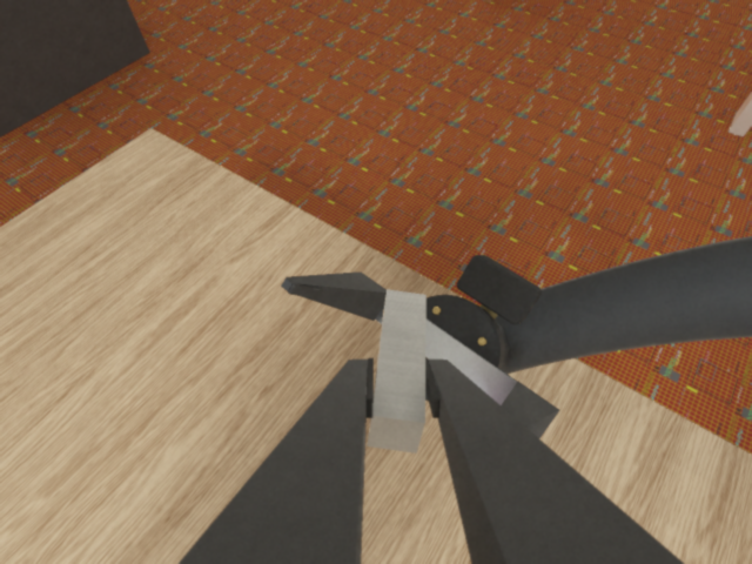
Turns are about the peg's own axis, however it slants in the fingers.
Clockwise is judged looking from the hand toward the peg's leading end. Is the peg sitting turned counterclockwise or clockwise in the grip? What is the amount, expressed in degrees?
clockwise, 6 deg
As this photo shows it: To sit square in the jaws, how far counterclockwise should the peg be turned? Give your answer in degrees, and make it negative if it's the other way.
6
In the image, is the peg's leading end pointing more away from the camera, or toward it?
away
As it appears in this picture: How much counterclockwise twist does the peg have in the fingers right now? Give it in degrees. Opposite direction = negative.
-6
